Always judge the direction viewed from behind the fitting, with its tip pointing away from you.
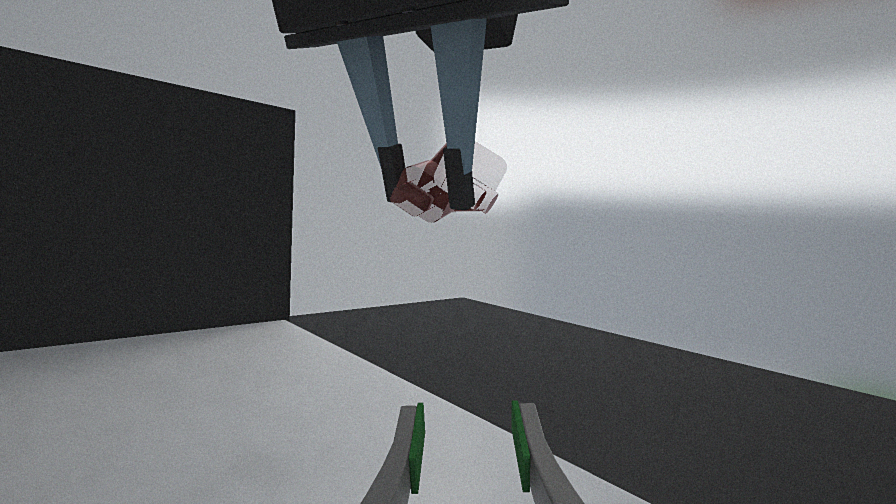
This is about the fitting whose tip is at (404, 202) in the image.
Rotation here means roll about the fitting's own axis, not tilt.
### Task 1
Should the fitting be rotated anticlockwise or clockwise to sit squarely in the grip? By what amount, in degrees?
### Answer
Clockwise, 30°
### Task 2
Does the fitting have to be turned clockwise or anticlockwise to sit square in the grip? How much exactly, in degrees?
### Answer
Clockwise, 30°
